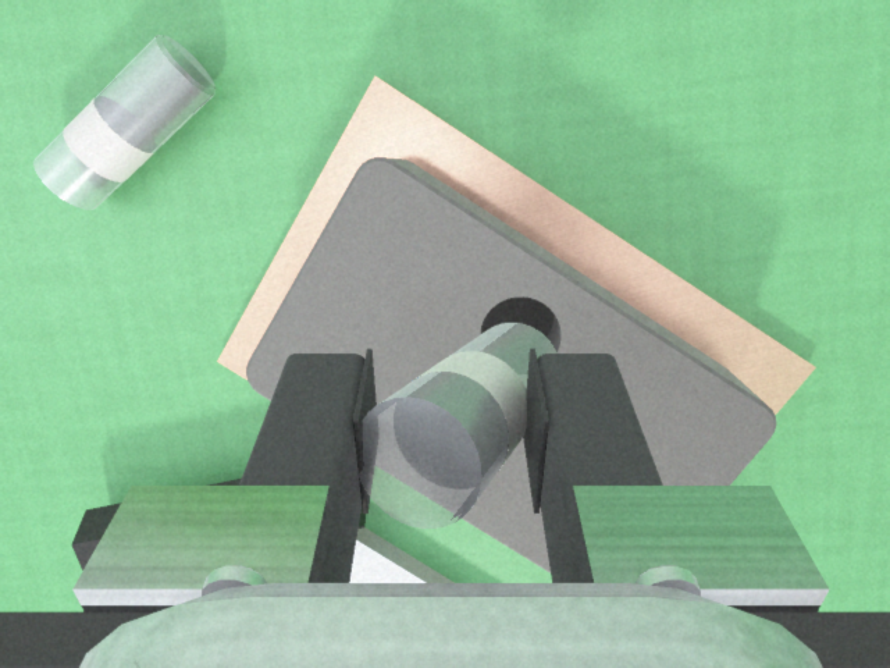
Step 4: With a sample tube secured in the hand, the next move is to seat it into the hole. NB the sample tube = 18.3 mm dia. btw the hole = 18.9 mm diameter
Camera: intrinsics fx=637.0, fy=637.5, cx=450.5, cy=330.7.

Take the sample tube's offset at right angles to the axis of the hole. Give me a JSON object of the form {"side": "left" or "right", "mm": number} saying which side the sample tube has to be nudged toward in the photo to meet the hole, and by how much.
{"side": "right", "mm": 1}
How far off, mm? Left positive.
1 mm
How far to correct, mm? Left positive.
-1 mm
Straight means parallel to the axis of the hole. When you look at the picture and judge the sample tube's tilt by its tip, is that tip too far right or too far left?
The tip is too far right.
